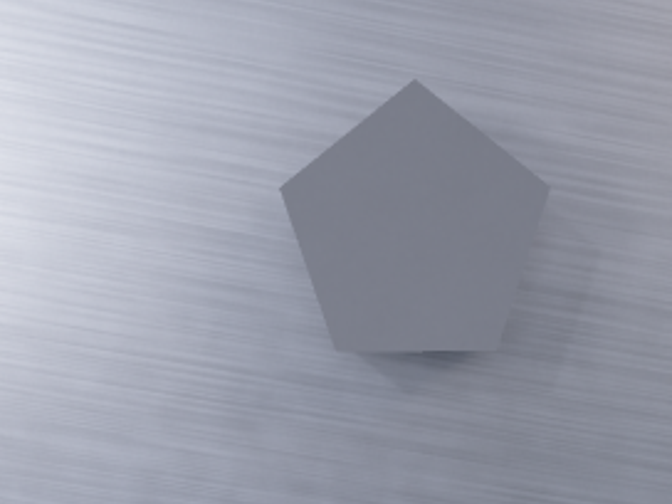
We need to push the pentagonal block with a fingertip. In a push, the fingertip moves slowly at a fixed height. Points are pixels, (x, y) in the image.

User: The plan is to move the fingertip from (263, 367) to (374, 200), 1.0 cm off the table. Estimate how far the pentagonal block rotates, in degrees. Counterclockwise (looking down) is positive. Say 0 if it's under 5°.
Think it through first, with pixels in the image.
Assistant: In the image, it goes mostly up.
The center of mass is at (414, 237).
The push's line passes left of the center of mass.
Pushing up, left of the center of mass, turns it clockwise.
Answer: -18
